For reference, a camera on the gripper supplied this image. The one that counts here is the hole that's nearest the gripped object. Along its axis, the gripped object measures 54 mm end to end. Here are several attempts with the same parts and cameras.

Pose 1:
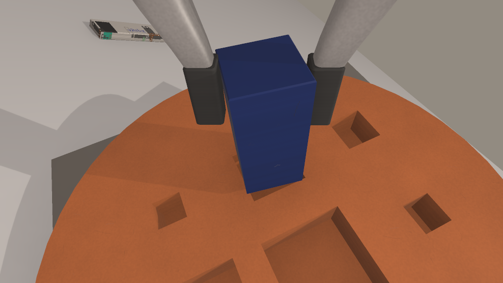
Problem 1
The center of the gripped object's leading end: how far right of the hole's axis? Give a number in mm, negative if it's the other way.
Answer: 0.0

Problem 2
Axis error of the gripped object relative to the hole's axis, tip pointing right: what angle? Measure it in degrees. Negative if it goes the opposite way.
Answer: +0.2

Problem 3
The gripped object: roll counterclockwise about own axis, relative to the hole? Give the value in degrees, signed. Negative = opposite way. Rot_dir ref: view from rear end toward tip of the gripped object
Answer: -11.1

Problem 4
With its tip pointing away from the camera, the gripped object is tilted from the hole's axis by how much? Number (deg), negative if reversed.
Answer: -3.2

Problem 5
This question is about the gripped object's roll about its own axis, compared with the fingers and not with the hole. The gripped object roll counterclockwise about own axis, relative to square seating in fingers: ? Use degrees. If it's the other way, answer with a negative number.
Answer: +14.9

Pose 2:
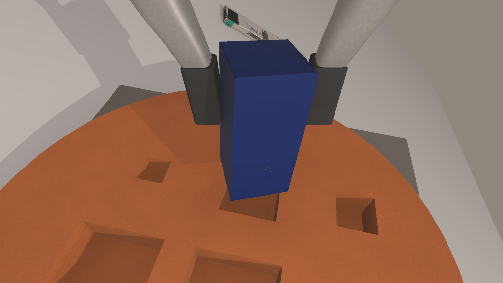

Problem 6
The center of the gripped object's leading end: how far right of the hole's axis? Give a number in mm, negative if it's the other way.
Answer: -0.9

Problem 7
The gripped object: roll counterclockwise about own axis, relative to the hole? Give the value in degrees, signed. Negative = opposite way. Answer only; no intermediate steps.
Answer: +25.5

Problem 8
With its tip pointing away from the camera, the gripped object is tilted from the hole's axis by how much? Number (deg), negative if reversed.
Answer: -8.4

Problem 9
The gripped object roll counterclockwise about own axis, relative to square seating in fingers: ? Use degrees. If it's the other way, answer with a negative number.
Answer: +16.9

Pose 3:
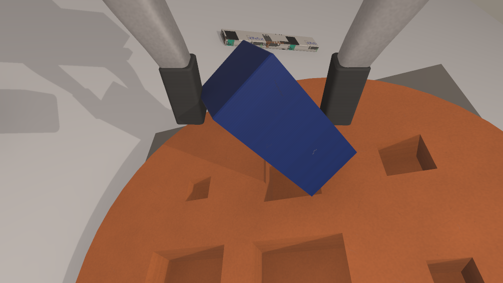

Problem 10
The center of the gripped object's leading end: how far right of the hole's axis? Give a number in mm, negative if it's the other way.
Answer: +13.2

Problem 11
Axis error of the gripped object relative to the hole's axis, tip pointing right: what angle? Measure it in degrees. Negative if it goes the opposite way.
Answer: +20.2

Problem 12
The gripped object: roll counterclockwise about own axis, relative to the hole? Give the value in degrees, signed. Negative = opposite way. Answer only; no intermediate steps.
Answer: +29.3

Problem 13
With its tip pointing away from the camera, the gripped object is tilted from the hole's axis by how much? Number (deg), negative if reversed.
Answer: -4.0

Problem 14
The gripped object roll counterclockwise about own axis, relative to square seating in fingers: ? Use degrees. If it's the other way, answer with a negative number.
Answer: +29.3

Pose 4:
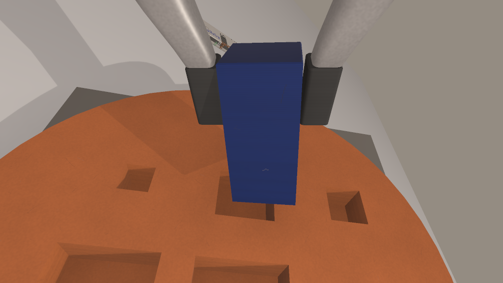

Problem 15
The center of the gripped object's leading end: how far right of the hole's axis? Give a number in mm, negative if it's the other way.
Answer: +6.7

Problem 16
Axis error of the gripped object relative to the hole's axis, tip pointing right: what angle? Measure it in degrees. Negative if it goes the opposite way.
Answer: +17.6

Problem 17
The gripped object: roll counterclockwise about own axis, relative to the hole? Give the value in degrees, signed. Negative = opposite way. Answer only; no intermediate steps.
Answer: -6.9

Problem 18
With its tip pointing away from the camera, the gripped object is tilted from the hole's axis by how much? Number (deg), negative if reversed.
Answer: -10.8

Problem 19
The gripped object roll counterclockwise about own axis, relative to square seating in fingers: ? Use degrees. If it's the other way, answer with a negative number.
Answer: -5.4

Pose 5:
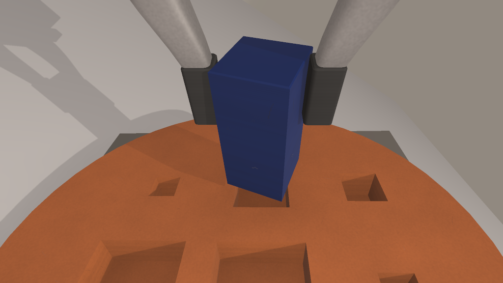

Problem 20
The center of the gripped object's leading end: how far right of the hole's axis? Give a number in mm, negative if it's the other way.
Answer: +1.5

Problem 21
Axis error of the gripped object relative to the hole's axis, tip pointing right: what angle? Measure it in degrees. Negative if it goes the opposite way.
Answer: 0.0

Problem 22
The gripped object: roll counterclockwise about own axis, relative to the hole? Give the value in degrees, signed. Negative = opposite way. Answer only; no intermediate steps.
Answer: -21.1

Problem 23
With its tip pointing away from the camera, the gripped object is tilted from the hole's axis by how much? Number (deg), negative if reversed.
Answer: +8.4

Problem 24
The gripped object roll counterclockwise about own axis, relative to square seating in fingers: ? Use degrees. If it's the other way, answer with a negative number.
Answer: -21.1
